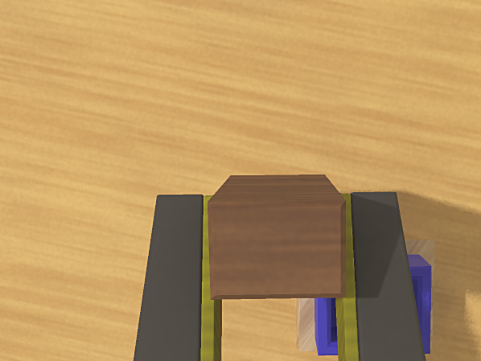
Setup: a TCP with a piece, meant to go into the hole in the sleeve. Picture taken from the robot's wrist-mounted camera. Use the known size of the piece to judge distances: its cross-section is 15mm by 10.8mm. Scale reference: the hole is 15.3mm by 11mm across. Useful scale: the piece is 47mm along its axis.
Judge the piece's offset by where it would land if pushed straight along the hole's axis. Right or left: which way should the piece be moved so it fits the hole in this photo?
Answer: right
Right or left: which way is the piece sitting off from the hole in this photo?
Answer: left
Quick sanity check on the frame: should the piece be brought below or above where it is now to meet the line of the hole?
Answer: Below
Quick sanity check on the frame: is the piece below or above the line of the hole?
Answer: Above
